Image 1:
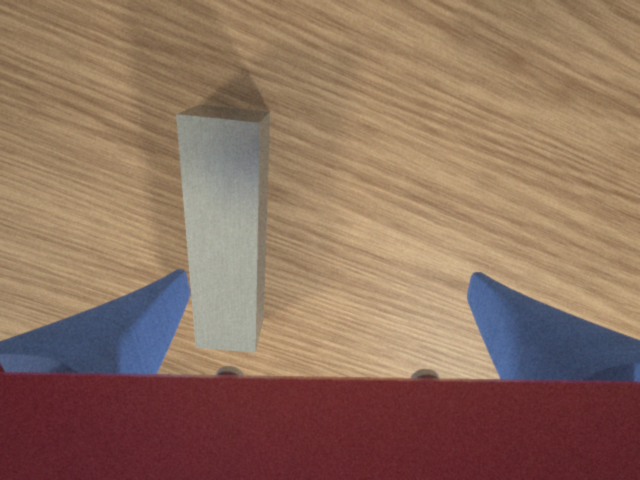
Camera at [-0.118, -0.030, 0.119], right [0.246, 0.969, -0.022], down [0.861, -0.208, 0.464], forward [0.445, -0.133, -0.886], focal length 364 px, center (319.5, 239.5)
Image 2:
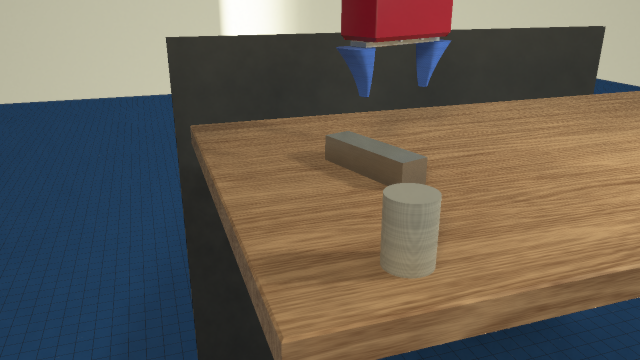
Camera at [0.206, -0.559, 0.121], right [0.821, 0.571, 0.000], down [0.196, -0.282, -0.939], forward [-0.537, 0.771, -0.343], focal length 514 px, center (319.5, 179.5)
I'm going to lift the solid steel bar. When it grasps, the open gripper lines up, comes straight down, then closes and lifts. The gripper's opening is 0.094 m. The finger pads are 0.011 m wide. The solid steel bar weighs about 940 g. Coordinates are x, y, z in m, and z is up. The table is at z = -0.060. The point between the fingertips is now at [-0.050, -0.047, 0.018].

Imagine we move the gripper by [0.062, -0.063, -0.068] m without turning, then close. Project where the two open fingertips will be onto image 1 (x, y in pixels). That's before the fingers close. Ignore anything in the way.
[173, 322] and [329, 324]

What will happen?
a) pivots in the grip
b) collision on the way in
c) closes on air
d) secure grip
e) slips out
a

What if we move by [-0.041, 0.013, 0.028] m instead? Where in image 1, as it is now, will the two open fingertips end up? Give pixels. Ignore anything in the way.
[119, 190] and [564, 192]

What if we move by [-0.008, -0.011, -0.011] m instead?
[163, 253] and [425, 255]

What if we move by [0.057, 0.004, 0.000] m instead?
[254, 393] and [488, 397]

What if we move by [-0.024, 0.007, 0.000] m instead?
[176, 213] and [486, 215]
